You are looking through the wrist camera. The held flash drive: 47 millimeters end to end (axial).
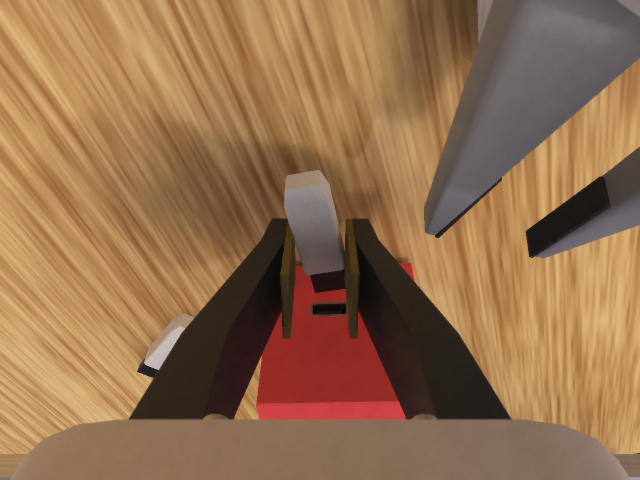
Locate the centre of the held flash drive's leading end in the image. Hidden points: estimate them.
(331, 286)
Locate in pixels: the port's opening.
(329, 309)
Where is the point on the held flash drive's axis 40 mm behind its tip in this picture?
(307, 198)
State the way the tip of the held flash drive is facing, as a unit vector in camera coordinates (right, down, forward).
[0.20, 0.74, 0.64]
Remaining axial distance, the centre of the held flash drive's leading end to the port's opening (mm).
12.4 mm
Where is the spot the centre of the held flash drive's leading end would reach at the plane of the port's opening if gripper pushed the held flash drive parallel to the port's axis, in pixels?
(332, 309)
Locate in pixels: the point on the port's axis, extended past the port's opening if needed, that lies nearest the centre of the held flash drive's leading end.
(327, 286)
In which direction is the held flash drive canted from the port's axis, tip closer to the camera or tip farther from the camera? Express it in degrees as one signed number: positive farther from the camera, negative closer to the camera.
-1
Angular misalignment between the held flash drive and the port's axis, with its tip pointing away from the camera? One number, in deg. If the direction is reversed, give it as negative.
-1
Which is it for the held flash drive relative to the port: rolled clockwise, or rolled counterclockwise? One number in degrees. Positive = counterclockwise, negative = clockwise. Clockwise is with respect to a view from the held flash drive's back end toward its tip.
1
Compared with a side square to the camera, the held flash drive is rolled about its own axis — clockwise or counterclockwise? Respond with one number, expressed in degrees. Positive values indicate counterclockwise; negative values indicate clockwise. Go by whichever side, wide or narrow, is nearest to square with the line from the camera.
-10
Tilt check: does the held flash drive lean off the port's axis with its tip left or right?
Right
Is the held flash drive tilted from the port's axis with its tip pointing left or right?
Right
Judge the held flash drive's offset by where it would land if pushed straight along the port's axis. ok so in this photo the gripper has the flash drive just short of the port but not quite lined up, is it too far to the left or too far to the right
too far to the right
